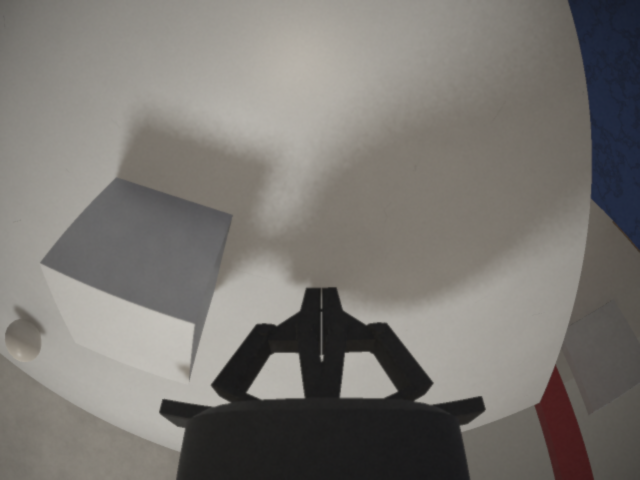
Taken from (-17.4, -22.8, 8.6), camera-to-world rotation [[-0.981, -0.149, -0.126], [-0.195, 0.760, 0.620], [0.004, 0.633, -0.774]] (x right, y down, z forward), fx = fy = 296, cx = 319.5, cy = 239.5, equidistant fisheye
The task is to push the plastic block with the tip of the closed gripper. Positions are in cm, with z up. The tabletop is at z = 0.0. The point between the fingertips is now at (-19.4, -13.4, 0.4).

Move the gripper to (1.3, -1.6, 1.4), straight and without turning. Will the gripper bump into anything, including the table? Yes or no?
Yes
